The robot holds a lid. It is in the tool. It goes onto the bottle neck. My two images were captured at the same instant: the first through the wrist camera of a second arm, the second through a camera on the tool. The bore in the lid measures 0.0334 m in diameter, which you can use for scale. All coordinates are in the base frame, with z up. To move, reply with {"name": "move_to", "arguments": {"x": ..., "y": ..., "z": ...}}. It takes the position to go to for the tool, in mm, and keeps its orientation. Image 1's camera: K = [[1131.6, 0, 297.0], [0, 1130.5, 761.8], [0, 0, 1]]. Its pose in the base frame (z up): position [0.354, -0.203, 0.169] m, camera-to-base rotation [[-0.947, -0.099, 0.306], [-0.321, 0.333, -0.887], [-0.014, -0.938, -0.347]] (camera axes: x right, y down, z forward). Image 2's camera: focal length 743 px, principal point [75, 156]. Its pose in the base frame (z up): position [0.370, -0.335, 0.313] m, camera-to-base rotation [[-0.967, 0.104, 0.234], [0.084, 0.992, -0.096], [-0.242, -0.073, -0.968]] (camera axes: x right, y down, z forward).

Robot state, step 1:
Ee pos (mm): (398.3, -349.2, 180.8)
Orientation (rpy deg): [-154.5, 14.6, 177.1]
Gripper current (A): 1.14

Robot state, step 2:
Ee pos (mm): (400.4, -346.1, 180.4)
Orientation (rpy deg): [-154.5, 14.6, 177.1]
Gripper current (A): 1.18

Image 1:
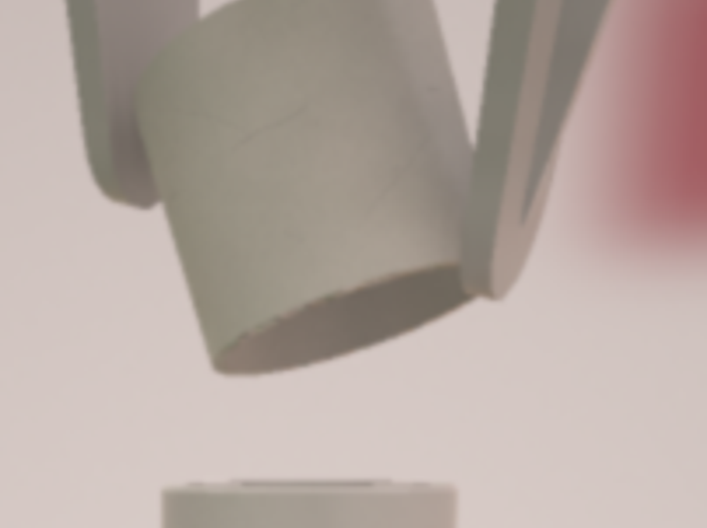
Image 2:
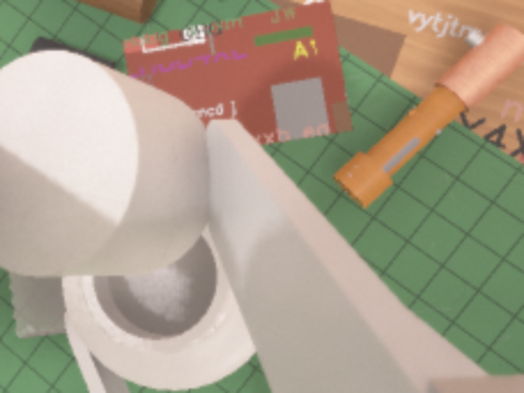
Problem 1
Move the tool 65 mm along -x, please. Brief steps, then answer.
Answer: Now at (400.4, -346.1, 180.4)
Move by (-65.0, 0.0, 0.0)
x: 400.4 - 65.0 = 335.4
y: -346.1 + 0.0 = -346.1
z: 180.4 + 0.0 = 180.4
So: {"name": "move_to", "arguments": {"x": 335.4, "y": -346.1, "z": 180.4}}
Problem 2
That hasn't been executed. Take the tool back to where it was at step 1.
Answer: {"name": "move_to", "arguments": {"x": 398.3, "y": -349.2, "z": 180.8}}
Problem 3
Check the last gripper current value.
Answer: 1.18 A
